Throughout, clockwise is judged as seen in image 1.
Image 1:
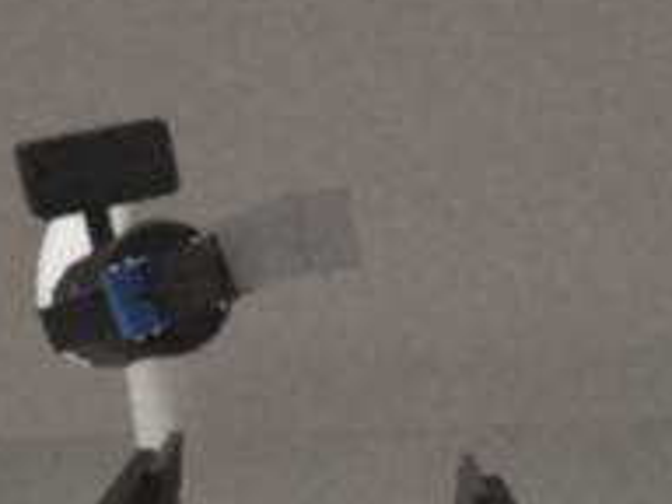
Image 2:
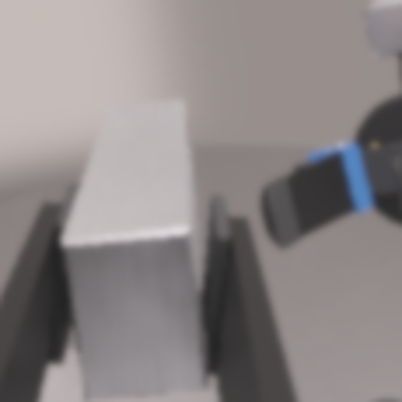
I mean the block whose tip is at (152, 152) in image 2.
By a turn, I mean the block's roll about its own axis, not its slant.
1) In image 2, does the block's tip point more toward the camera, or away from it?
away
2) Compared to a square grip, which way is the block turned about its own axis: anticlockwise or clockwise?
clockwise
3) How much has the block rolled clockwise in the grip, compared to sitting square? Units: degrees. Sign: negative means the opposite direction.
11
